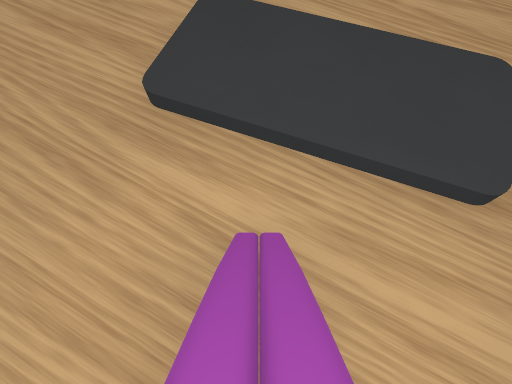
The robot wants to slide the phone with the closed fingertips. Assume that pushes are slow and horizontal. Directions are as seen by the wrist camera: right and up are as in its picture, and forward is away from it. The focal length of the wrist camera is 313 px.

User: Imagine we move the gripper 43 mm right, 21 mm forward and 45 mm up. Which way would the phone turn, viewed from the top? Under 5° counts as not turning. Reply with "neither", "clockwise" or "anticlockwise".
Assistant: anticlockwise
